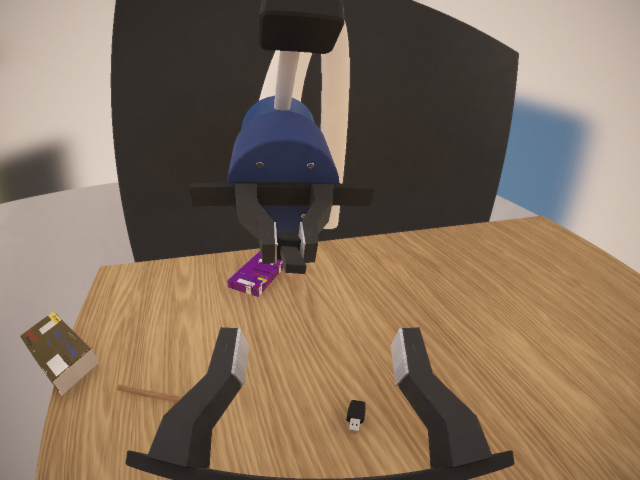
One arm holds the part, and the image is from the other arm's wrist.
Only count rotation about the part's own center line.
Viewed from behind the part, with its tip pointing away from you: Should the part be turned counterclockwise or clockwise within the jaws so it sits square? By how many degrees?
Clockwise, 7 degrees
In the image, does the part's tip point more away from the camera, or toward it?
Toward
